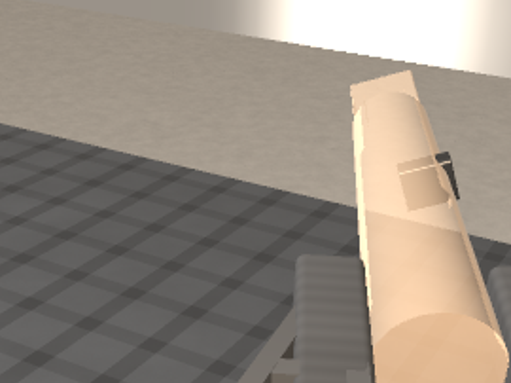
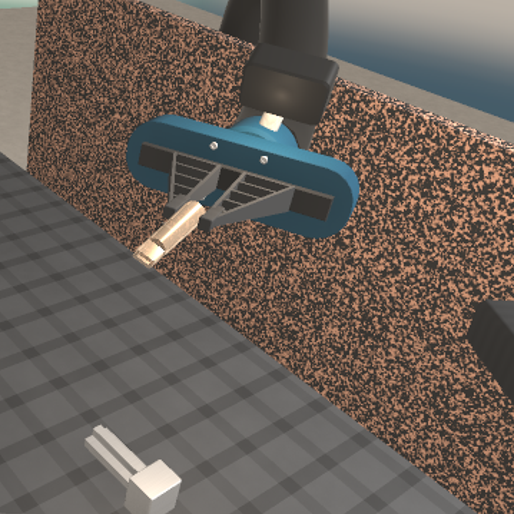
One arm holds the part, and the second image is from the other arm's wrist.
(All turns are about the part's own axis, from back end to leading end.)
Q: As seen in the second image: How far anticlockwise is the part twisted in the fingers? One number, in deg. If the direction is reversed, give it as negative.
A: -19

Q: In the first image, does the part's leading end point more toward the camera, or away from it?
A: Away
